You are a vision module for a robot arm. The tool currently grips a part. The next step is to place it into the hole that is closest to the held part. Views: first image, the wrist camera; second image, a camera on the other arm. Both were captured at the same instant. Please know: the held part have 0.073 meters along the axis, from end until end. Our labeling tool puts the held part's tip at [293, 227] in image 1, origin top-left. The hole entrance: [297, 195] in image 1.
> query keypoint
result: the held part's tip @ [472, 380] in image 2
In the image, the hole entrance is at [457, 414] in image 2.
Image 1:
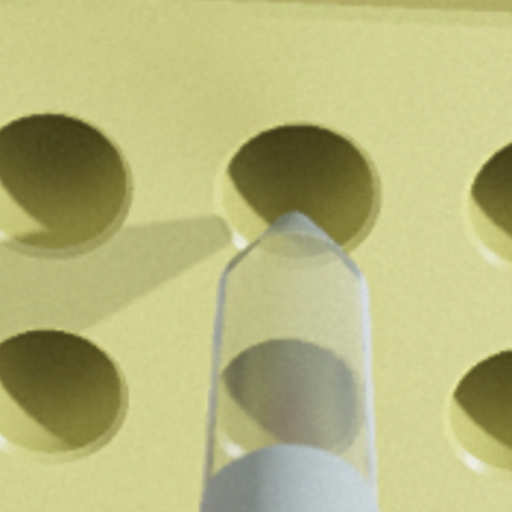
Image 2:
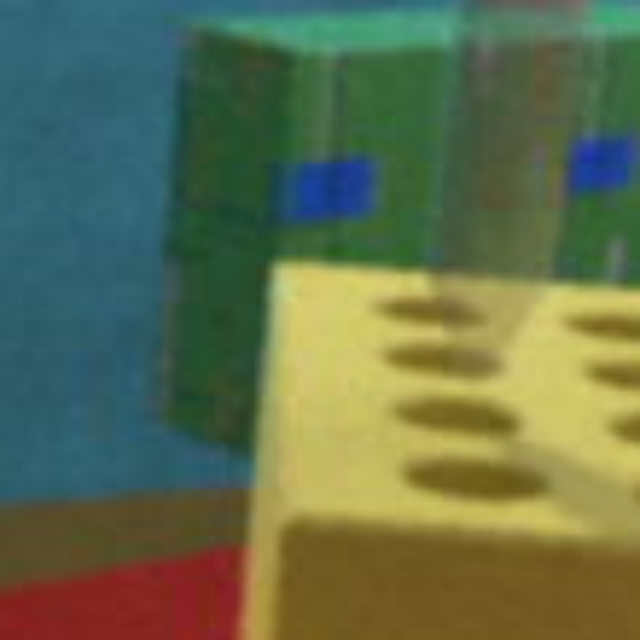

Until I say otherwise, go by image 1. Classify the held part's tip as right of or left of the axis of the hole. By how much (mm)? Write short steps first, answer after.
Tip at [293, 227], hole at [297, 195]
Gap along the axis ≈ 3.4 mm
Pushed straight in, it lands at [293, 206]
Its miss has a component of 4.7 px left
Scale that way ≈ 12.19 px/mm
Offset = 4.7 / 12.19 = 0.4 mm
=> 0.4 mm left

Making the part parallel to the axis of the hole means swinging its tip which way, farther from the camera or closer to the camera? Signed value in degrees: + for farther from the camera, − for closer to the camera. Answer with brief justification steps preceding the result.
If it were straight, the part would be seen about 30° from end-on
It's seen about 31° from end-on
Its rear end leans 31 - 30 = 1° farther from the camera, so its tip points closer to the camera
=> 1

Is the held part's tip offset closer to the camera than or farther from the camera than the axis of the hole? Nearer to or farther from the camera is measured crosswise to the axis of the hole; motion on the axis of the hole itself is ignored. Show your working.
Image 1: tip at [293, 227], hole at [297, 195]
Image 2: tip at [472, 380], hole at [457, 414]
Let g be the gap along the axis, d the offset away from image 1's camera, and s the offset to the right in image 1
s ≈ -0.4 mm
In image 1 it looks 2.5 mm out along the axis: 0.48 g + 0.88 d = 2.5
In image 2 it looks 3.3 mm out along the axis: 0.97 g + 0.04 d + 0.26 s = 3.3
Solving: g = 3.5 mm, d = 0.9 mm
=> farther
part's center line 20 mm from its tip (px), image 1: [290, 373]
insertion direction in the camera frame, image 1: [0.00, -0.38, 0.93]
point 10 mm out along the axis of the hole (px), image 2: [467, 310]
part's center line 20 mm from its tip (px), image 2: [499, 171]
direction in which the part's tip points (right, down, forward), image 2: [-0.12, 0.98, 0.18]
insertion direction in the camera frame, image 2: [-0.09, 0.98, 0.17]
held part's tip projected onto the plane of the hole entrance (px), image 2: [468, 416]
